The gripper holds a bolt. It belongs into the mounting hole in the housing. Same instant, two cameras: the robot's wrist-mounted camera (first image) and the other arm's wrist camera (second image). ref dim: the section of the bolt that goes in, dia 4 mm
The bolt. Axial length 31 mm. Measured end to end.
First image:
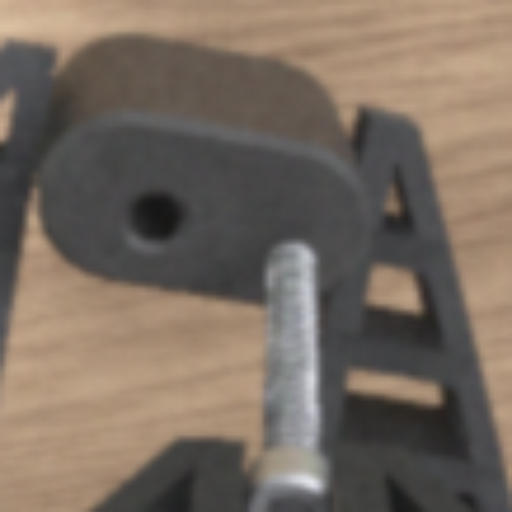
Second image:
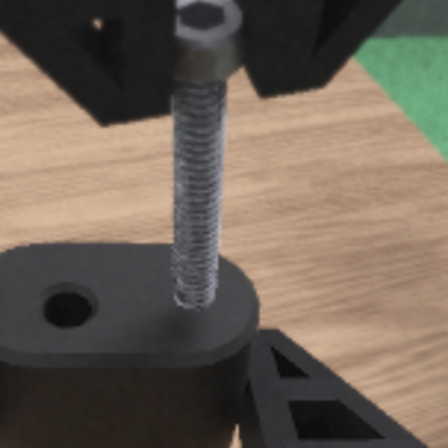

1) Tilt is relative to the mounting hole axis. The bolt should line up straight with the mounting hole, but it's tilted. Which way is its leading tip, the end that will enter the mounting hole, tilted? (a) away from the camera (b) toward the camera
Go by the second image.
a
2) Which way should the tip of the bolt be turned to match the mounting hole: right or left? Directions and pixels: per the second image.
Left
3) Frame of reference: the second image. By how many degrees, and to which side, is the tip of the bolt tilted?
4° to the right
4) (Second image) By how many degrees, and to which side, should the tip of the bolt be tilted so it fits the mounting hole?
4° to the left
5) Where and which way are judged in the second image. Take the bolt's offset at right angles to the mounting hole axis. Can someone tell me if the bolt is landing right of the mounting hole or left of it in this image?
It's landing right of it.
